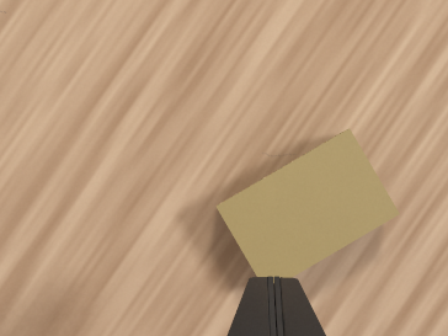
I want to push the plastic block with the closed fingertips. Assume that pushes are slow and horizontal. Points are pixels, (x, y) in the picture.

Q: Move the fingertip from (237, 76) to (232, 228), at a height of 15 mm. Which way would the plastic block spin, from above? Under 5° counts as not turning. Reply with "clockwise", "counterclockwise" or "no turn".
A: counterclockwise
